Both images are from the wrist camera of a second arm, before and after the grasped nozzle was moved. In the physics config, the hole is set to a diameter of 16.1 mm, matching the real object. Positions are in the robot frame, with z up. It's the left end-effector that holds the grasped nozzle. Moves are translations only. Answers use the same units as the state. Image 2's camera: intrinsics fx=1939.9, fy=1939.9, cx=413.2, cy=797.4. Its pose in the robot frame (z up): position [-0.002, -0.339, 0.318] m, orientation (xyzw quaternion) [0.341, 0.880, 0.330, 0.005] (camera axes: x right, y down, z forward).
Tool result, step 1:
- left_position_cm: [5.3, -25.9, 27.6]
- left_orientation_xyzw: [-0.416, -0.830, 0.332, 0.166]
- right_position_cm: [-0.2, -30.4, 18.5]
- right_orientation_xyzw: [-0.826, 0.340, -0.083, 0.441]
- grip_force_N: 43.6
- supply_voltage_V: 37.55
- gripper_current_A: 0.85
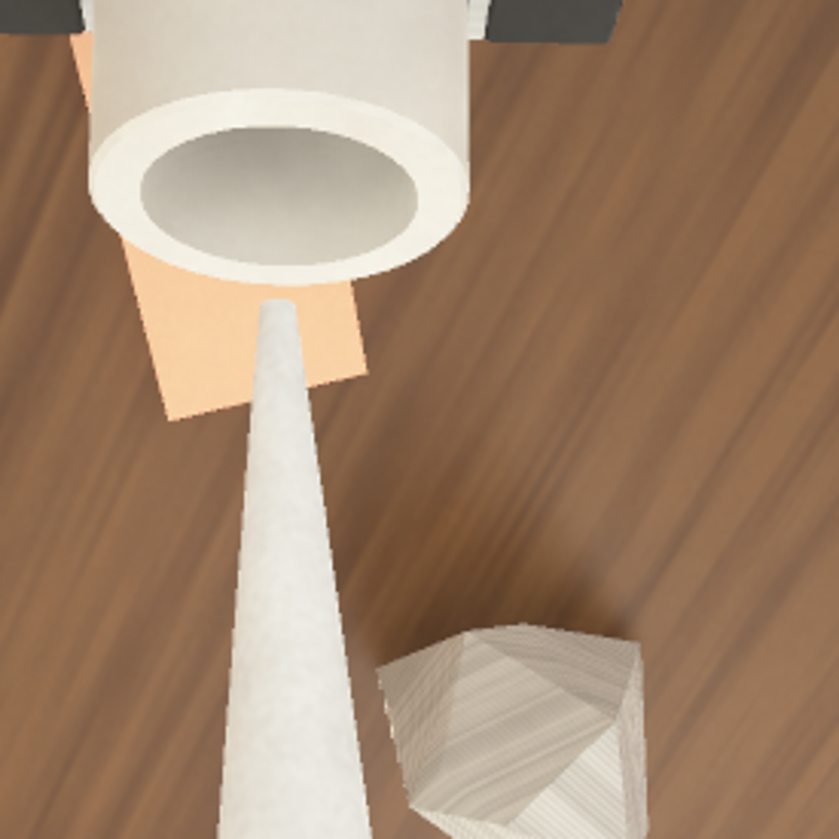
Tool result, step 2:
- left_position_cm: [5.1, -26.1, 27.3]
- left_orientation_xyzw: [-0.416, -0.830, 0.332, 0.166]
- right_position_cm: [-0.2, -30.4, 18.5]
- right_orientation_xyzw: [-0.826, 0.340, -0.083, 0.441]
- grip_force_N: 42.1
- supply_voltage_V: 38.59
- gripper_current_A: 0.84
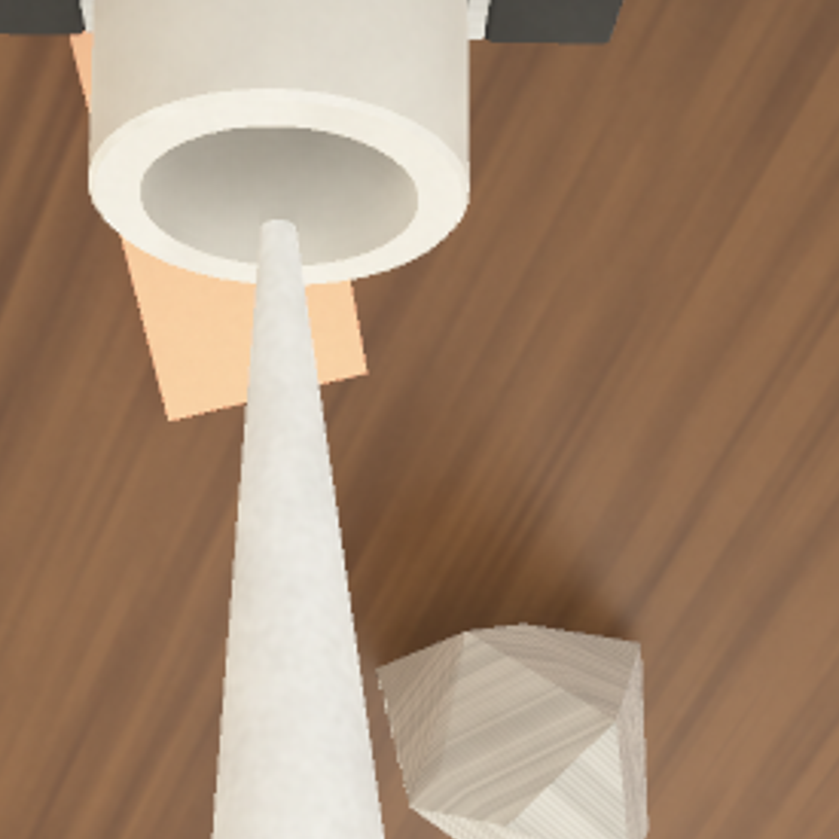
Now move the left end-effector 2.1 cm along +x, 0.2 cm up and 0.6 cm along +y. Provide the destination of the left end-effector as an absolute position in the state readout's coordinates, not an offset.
[7.2, -25.5, 27.5]
